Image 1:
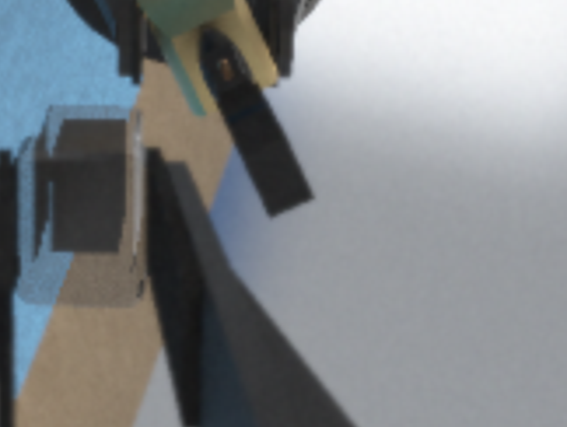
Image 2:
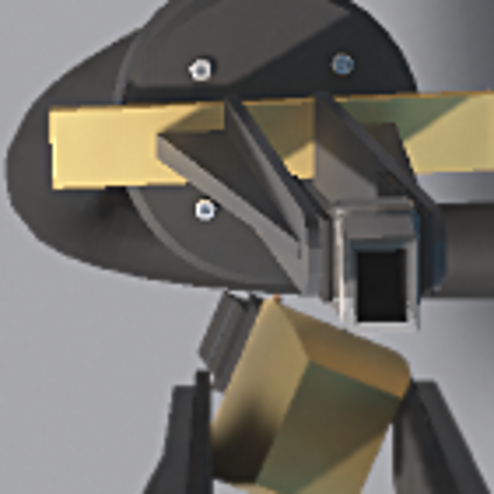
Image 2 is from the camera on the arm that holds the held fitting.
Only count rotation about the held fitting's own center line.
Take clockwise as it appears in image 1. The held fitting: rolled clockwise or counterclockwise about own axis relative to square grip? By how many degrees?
24.6° counterclockwise
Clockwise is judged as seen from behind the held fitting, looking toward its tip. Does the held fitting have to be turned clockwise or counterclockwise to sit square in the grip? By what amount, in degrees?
24.6° counterclockwise
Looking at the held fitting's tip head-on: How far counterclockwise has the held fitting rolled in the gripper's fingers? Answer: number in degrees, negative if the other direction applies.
24.6
